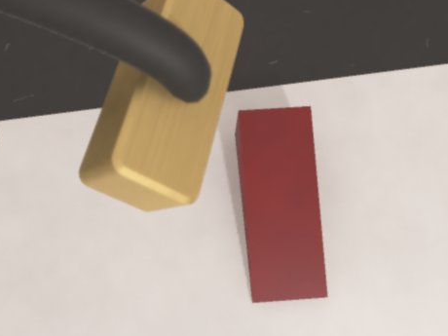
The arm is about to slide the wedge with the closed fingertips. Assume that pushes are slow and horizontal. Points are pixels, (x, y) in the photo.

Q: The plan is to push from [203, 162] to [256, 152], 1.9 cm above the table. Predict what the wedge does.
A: It slides, and turns clockwise by about 15° (seen from above).

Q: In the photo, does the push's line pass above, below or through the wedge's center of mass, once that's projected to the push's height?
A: Above it
